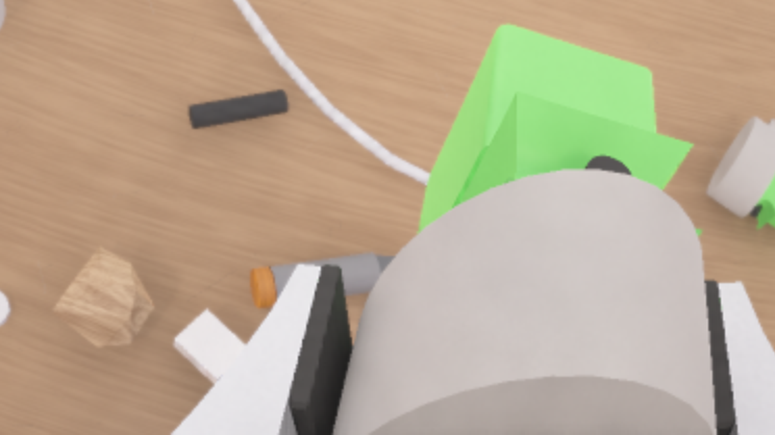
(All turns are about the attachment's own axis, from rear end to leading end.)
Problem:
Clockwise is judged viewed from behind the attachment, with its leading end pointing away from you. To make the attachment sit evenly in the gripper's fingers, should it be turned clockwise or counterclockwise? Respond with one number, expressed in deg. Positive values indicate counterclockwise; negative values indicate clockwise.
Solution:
18.9
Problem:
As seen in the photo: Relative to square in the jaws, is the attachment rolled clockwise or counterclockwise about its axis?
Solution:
Clockwise
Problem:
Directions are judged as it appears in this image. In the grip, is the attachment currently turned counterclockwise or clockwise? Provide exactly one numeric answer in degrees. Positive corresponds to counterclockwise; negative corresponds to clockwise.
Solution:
-18.9
